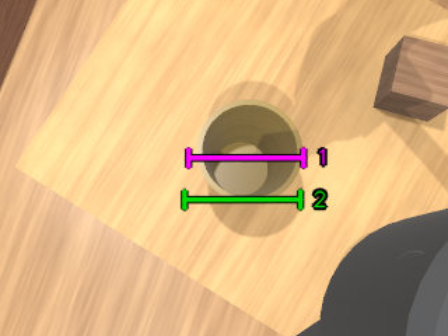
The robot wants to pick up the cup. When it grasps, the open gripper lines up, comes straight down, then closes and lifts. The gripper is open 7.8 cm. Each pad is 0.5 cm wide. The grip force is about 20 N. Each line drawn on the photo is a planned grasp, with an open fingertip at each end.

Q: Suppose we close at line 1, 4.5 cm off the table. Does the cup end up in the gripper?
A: Yes.
